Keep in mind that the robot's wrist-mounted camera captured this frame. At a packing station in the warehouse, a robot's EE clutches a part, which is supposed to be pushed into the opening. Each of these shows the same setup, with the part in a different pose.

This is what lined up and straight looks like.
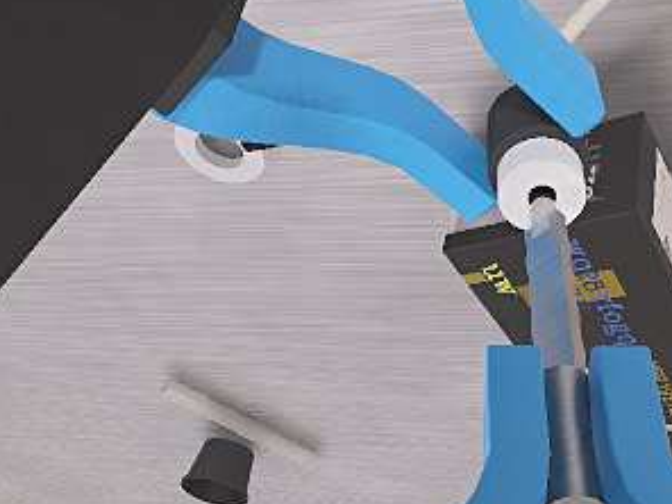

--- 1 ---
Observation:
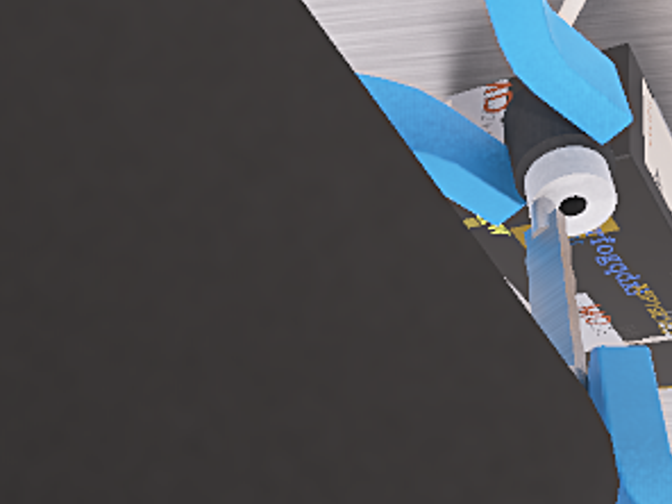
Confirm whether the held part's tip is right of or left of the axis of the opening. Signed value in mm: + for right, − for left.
-5

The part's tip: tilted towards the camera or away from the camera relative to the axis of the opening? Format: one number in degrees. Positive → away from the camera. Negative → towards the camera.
10
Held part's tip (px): (542, 204)
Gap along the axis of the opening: 1 mm

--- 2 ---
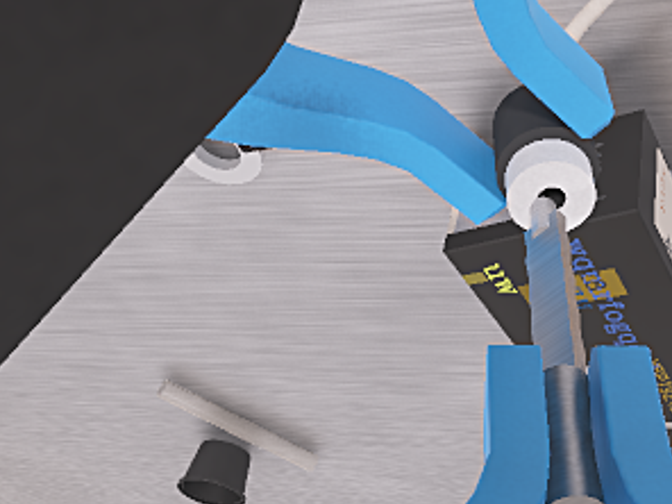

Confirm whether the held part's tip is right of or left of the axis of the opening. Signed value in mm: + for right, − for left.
-1

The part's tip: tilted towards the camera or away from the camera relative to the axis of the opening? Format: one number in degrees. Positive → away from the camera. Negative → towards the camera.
0
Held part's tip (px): (542, 204)
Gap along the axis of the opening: 1 mm

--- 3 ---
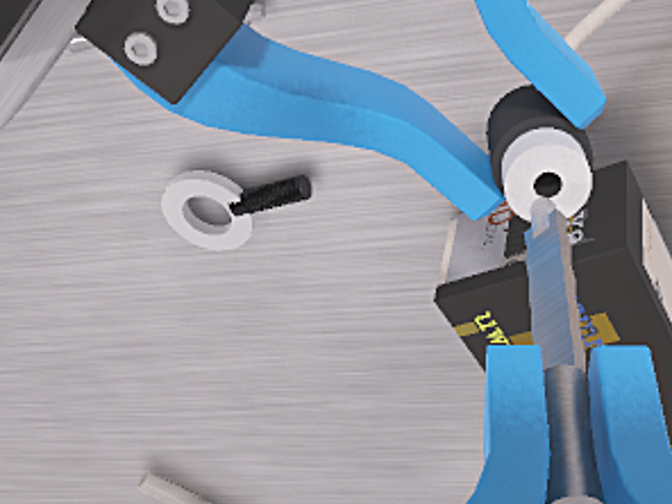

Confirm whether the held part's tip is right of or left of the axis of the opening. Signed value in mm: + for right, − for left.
-2

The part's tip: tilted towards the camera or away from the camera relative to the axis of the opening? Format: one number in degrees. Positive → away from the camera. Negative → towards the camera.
-7
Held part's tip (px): (542, 204)
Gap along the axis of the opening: 4 mm
